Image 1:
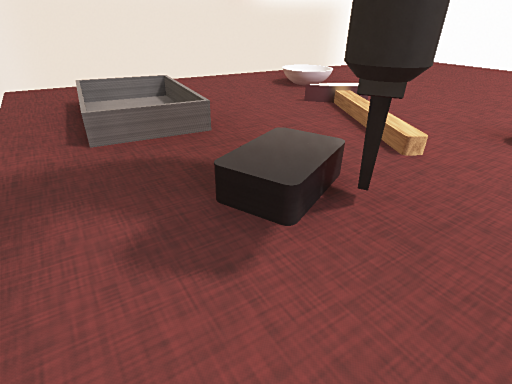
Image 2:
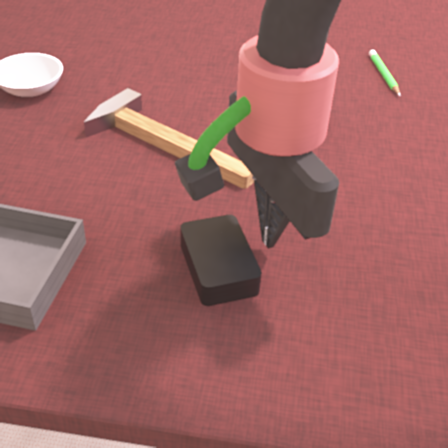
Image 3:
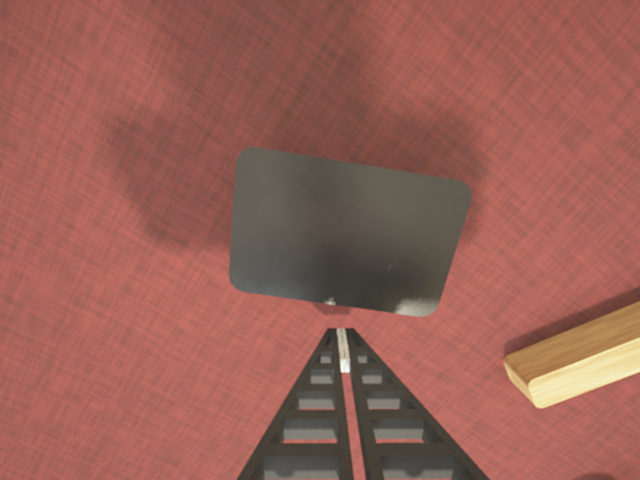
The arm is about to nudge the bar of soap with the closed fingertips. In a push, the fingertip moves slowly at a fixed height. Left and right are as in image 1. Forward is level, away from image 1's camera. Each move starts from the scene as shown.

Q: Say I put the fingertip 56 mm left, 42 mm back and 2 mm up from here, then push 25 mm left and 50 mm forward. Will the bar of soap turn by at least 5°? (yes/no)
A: yes

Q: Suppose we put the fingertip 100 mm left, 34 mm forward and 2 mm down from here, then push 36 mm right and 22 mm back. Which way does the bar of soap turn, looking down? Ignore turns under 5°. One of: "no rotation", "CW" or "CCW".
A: CCW

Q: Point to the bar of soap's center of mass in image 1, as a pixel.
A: [284, 168]

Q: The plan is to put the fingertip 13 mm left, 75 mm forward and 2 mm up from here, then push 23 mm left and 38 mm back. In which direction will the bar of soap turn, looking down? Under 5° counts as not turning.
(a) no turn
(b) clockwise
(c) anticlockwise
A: a

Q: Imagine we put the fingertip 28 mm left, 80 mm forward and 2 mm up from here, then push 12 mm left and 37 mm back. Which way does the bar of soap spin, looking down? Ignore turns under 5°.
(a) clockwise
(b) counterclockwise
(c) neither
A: c
